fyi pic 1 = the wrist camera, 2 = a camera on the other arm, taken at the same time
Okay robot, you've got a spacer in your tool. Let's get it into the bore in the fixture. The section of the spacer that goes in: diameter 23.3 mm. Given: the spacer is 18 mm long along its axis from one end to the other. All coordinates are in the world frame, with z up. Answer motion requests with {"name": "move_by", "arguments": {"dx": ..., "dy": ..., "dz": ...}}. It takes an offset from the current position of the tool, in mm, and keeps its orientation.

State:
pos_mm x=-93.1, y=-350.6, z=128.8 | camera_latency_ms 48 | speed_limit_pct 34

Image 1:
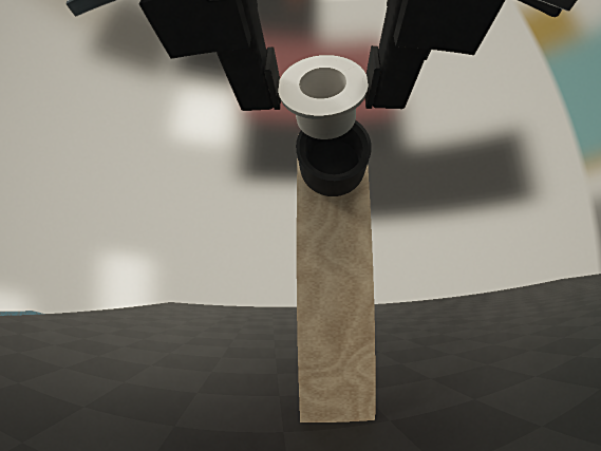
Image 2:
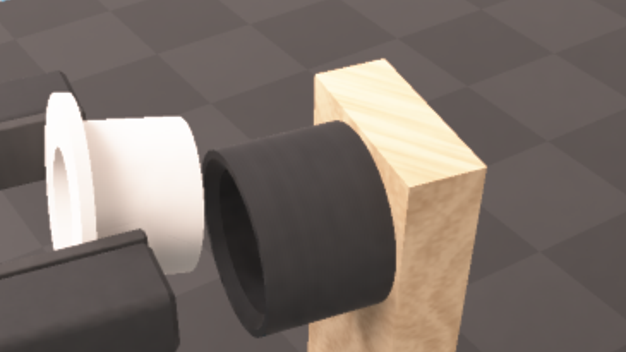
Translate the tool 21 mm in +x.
{"name": "move_by", "arguments": {"dx": 21.0, "dy": 0.0, "dz": 0.0}}
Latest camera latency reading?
48 ms
